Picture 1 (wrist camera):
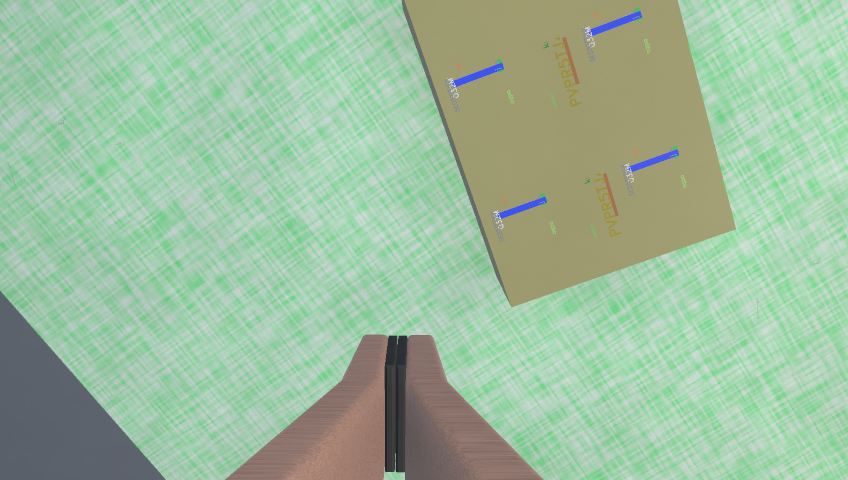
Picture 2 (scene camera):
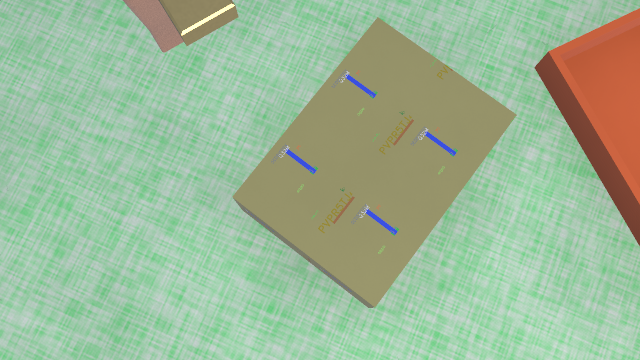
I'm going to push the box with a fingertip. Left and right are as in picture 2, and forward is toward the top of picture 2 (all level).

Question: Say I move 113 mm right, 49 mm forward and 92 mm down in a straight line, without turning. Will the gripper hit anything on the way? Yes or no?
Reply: No
